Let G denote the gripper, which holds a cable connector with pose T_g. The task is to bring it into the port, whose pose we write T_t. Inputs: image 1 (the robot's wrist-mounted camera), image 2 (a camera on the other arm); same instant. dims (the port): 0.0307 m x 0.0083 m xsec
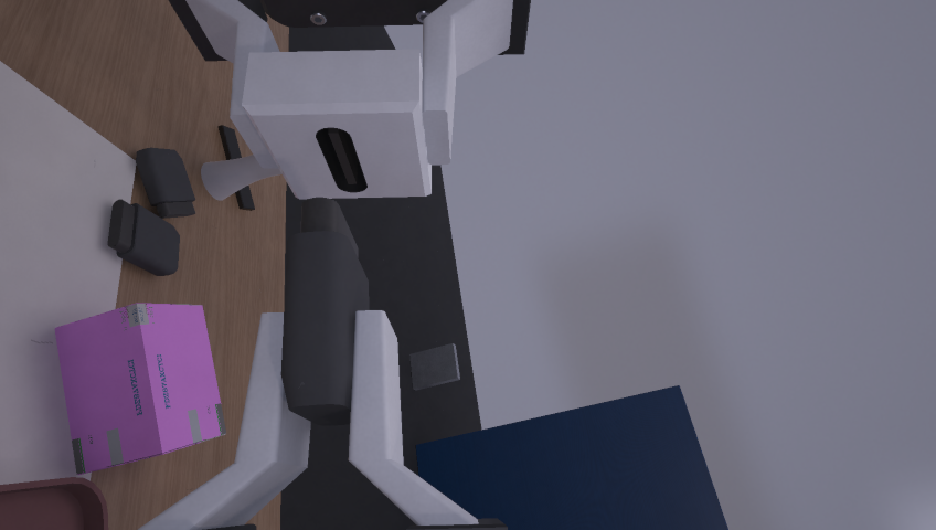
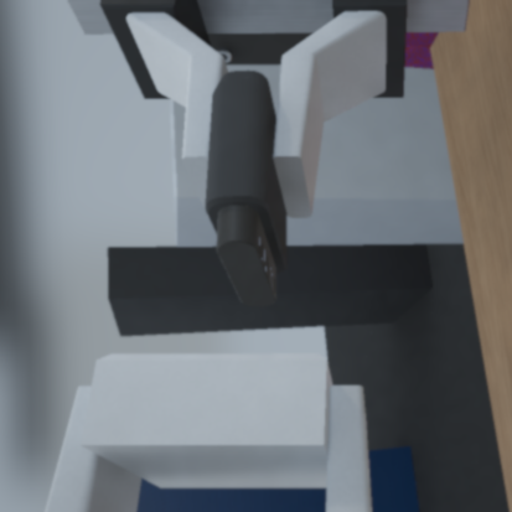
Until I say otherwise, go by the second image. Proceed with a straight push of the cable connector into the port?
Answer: Not yet. Tilt the cable connector's rear end 3° right, pivoting on its leading end. Shift the cable connector 2 mm right and 7 mm farther from the camera. Then push it straight in.
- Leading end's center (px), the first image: (332, 228)
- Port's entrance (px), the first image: (343, 163)
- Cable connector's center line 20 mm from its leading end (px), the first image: (331, 312)
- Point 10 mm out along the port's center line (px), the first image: (341, 198)
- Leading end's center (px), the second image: (248, 277)
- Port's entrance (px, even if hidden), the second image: (246, 389)
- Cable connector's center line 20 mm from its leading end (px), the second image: (250, 195)
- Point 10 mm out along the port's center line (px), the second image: (250, 342)
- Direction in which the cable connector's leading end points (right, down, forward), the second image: [0.05, 0.91, -0.41]
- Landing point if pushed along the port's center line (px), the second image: (239, 378)
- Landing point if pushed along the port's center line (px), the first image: (338, 148)

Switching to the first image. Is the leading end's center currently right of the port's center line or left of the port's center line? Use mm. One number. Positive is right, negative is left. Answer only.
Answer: -2

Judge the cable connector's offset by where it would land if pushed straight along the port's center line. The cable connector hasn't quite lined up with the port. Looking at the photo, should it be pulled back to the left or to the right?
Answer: It should be pulled back to the right.
